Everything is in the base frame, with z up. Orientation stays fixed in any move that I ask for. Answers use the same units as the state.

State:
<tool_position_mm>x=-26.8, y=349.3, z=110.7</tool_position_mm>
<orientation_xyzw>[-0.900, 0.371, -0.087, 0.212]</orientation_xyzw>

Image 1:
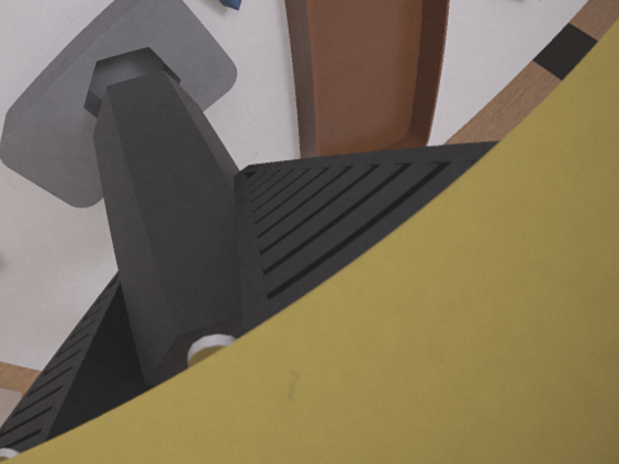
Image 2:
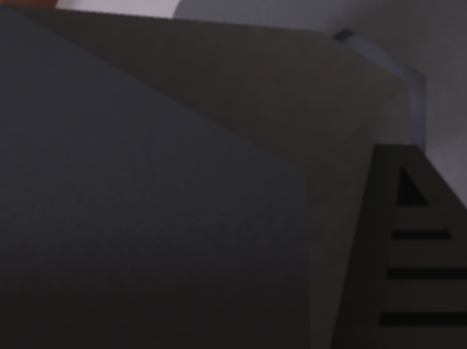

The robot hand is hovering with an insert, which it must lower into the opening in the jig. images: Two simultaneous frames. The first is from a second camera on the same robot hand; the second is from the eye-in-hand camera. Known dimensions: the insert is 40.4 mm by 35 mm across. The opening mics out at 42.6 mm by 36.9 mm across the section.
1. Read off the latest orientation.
[-0.900, 0.371, -0.087, 0.212]
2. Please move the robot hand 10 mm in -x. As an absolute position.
x=-36.8, y=349.3, z=110.7
